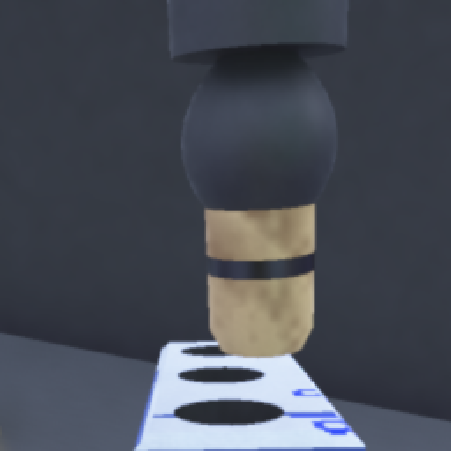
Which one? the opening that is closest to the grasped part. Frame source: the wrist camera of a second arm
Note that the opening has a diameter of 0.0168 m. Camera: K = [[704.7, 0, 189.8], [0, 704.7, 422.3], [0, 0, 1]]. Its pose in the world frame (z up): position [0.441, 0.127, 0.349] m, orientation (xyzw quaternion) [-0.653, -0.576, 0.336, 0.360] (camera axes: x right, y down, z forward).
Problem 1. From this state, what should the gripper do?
Tilt the grasped part's back end 7° away from the camera, pivoting on its tip. Move the grasped part 4.9 mm left and 3.6 mm toward the camera. Then guide it straight in.

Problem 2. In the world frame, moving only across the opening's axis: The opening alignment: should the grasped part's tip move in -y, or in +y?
-y

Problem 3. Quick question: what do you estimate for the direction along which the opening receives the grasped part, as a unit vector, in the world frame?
[0.28, -0.04, -0.96]

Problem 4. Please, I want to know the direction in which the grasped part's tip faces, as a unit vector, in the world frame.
[0.16, 0.01, -0.99]

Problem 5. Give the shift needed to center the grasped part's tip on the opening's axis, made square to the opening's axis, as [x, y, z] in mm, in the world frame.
[2.5, -5.5, 0.9]

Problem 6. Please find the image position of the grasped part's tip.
[261, 346]

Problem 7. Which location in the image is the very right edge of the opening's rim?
[284, 411]

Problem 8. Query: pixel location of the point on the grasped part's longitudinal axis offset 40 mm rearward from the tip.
[257, 50]

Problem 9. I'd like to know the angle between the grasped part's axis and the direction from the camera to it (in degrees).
74°

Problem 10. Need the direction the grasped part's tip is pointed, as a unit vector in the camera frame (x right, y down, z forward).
[0.05, 0.93, 0.37]

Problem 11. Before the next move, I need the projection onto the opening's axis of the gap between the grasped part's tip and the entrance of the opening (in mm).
9.3 mm

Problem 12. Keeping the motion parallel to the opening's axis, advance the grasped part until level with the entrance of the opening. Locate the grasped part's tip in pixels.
[260, 406]
